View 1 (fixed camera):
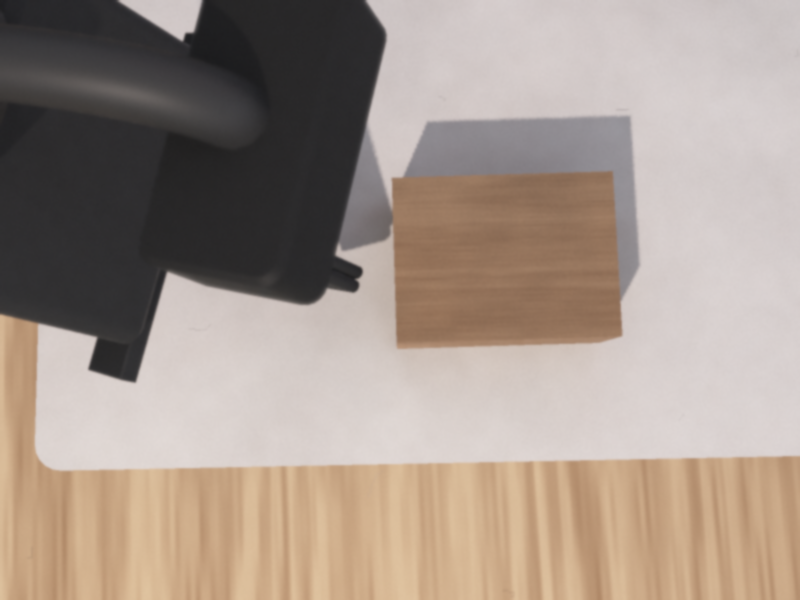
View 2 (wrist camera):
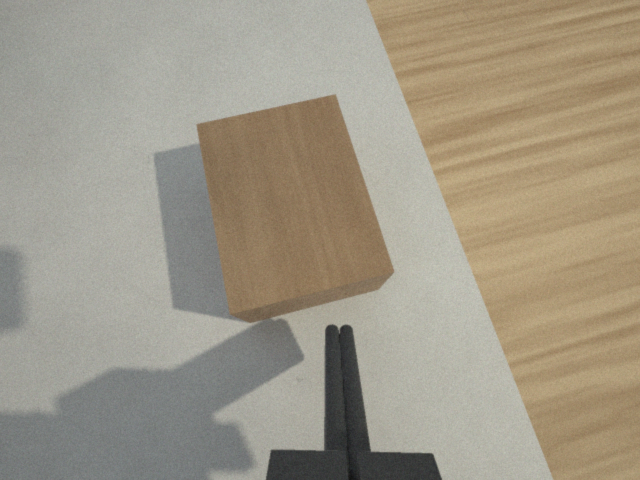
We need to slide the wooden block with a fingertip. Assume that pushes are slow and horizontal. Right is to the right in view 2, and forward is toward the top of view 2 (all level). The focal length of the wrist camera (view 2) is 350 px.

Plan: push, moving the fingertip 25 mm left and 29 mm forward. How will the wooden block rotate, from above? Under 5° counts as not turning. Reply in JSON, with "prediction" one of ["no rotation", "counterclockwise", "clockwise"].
{"prediction": "clockwise"}

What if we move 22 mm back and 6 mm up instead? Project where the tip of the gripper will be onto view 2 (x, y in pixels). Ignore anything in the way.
(340, 413)

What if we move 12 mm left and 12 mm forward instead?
(305, 312)

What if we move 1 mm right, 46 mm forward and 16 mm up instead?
(340, 215)
